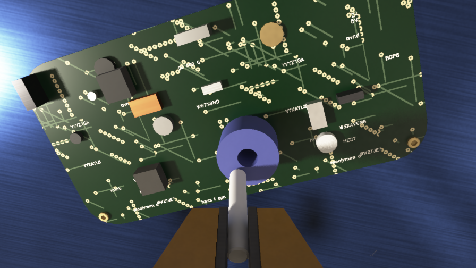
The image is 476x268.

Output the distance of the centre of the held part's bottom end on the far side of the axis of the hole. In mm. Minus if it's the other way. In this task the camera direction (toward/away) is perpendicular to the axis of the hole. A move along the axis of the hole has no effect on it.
6.4

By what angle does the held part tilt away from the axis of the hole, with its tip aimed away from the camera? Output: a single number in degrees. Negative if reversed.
-4

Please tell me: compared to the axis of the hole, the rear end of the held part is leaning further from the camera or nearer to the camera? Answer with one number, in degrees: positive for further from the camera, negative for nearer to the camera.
4

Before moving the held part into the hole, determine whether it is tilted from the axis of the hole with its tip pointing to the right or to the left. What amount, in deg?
4 degrees left

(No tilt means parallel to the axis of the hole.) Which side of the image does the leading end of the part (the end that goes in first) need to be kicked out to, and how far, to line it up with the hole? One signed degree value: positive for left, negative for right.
-4°
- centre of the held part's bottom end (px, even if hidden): (238, 175)
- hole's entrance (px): (247, 158)
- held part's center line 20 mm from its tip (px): (238, 215)
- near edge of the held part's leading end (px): (238, 169)
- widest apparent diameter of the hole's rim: 21 px
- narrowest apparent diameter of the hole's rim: 18 px
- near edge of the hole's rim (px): (248, 148)
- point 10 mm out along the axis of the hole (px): (246, 173)
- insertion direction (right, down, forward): [0.06, -0.38, 0.92]

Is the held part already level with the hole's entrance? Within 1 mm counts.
yes
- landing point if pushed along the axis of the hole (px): (238, 174)
